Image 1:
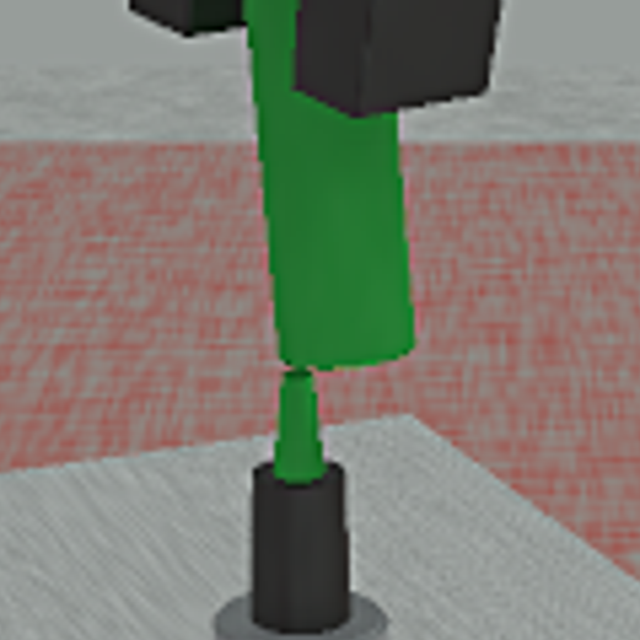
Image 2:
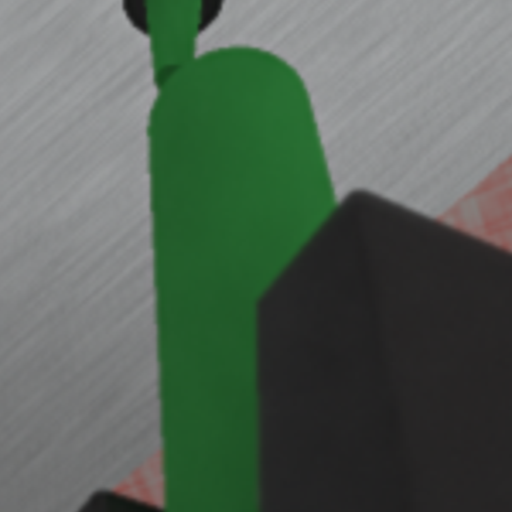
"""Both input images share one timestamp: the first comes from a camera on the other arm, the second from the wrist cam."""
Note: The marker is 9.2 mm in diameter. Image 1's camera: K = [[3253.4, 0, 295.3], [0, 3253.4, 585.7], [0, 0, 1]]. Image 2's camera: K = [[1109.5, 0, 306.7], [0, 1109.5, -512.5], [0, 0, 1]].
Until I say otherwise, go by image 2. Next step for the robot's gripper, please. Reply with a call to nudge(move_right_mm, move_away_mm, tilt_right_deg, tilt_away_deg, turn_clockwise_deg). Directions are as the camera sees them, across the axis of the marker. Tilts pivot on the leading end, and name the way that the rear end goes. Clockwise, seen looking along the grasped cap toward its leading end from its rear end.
nudge(-4.1, -3.2, -3, 6, 0)
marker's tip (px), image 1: (297, 373)
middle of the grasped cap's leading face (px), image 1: (347, 354)
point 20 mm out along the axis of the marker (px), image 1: (295, 148)
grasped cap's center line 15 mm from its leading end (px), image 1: (332, 184)
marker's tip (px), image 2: (173, 80)
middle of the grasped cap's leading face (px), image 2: (230, 120)
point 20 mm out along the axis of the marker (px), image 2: (171, 346)
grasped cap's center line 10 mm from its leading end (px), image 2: (246, 225)
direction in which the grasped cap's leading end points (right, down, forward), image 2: [-0.17, -0.12, 0.98]
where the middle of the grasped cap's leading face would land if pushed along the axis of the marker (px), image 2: (229, 111)
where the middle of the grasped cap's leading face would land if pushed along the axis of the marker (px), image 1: (347, 363)
